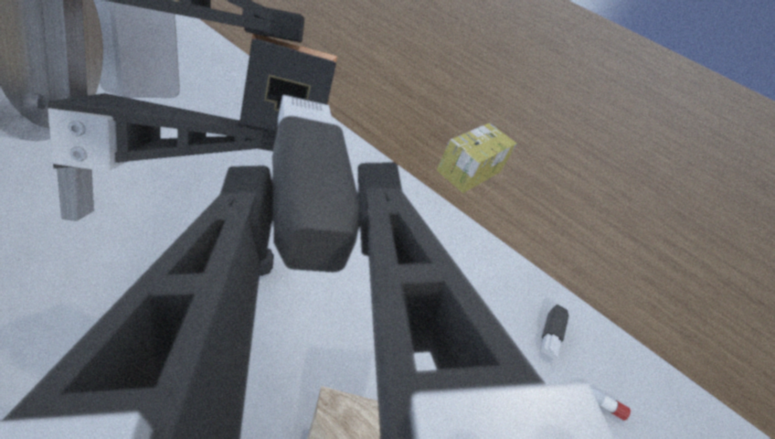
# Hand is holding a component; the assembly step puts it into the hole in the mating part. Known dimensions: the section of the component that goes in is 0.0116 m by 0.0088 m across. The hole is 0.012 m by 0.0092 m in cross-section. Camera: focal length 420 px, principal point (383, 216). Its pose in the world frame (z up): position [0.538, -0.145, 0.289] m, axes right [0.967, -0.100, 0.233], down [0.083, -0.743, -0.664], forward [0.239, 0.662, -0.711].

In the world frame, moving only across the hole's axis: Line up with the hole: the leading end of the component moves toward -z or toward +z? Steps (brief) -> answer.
Move to the right ≈ -4.2 mm, along [0.99, 0.07, 0.15]
Move toward the bottom of the picture ≈ -1.9 mm, along [0.17, -0.43, -0.89]
z: -4.2 × 0.15 + -1.9 × -0.89 = 1.1 mm
Answer: +z
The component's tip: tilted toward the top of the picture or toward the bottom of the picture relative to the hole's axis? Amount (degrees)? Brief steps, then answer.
Tip at (303, 111)
30 mm back along its center line: (312, 185)
If it were straight, that would be at (306, 136)
The difference has a component of 52.0 px toward the bottom of the picture
At about 4.89 px/mm, that's 52.0 / 4.89 = 10.6 mm
Its back end leans asin(10.6 / 30) = 21° that way, so its tip points toward the top of the picture
Answer: Up, 21°
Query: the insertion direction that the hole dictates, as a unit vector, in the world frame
[0.00, 0.90, -0.43]
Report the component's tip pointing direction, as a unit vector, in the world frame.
[-0.08, 0.99, -0.09]
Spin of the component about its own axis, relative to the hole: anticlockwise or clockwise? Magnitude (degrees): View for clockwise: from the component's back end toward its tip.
Clockwise, 1°
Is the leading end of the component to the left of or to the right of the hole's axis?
Right
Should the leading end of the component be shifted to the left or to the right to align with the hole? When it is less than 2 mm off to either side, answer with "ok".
Left
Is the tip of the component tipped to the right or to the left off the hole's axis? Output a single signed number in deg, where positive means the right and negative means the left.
-1
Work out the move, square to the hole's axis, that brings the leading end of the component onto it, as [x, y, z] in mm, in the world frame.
[-4.4, 0.5, 1.0]
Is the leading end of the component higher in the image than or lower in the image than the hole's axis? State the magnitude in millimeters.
Lower, 1.9 mm
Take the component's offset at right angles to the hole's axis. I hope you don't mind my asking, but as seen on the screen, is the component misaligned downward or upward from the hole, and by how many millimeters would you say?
Downward, 1.9 mm
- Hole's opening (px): (287, 92)
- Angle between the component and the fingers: 7°
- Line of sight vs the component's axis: 30°
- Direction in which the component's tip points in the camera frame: [-0.20, -0.68, 0.70]
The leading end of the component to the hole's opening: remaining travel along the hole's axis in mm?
Hard to tell from nearly end-on: roughly 23 to 38 mm. A side view would settle it.
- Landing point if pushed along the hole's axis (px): (301, 98)
